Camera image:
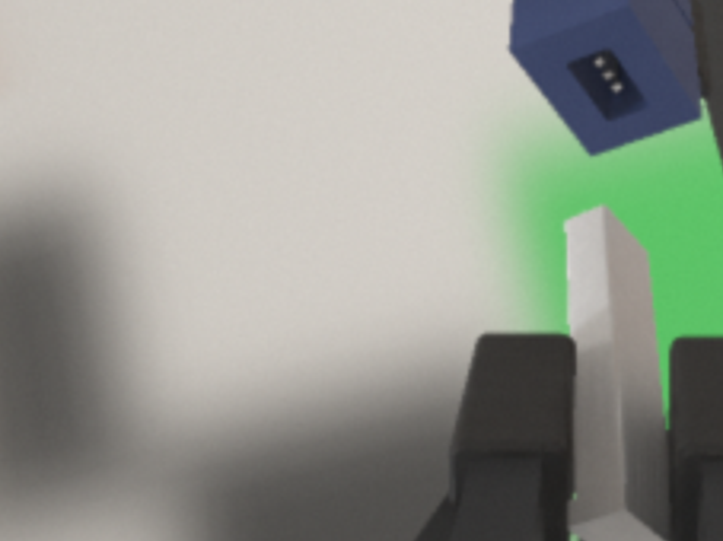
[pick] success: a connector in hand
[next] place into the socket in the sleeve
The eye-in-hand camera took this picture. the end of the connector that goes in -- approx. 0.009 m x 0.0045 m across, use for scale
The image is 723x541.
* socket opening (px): (608, 85)
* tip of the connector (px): (607, 235)
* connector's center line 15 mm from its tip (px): (617, 374)
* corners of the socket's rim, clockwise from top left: (564, 63), (609, 47), (650, 107), (607, 122)
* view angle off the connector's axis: 52 deg
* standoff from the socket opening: 11.2 mm
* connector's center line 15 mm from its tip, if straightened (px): (610, 376)
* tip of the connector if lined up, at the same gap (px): (610, 172)
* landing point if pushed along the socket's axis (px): (605, 148)

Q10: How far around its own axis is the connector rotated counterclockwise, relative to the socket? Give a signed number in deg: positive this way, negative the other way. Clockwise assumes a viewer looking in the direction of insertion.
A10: 2

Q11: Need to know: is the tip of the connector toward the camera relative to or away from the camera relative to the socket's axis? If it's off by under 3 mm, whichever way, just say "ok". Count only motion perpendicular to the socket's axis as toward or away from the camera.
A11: away

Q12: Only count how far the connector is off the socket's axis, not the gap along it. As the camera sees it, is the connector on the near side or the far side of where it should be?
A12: the far side

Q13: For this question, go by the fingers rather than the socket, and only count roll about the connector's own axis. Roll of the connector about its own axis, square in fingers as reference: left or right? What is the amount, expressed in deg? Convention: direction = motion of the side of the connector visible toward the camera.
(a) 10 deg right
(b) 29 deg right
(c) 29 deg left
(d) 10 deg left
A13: c
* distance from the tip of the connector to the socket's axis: 9.3 mm
